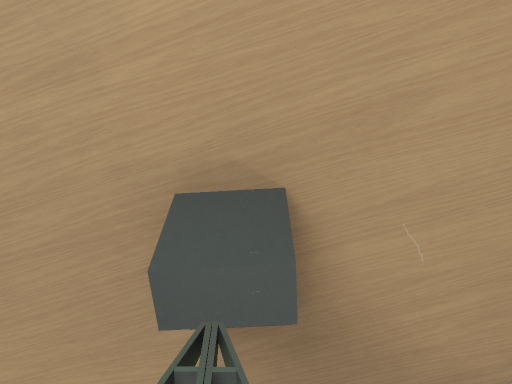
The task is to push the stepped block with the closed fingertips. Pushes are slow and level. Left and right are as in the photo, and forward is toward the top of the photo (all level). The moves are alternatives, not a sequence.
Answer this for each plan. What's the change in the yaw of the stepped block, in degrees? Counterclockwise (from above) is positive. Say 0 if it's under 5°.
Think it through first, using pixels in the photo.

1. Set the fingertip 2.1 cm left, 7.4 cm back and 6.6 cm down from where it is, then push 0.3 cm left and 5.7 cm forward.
Center of mass: [231, 260]
Path: [184, 355] to [167, 250]
Looking along the push, its line passes 2.3 cm left of the center of mass.
Pushing on the left turns it clockwise.
Answer: -46

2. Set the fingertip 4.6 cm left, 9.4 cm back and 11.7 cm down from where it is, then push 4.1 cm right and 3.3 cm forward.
Center of mass: [231, 260]
Path: [156, 317] to [225, 270]
Looking along the push, its line passes 1.3 cm right of the center of mass.
Pushing on the right turns it counterclockwise.
Answer: 27

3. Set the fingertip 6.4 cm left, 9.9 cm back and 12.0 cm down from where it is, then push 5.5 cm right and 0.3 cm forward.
Center of mass: [231, 260]
Path: [126, 320] to [220, 315]
Looking along the push, its line passes 5.3 cm right of the center of mass.
Pushing on the right turns it counterclockwise.
Answer: 20

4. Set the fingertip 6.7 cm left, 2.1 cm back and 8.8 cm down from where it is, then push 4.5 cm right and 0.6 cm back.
Center of mass: [231, 260]
Path: [84, 234] to [184, 244]
Looking along the push, its line passes 1.2 cm left of the center of mass.
Pushing on the left turns it clockwise.
Answer: -12

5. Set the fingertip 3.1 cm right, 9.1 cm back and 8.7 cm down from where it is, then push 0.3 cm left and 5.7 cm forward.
Center of mass: [231, 260]
Path: [292, 349] to [289, 257]
Looking along the push, its line passes 2.8 cm right of the center of mass.
Pushing on the right turns it counterclockwise.
Answer: 26
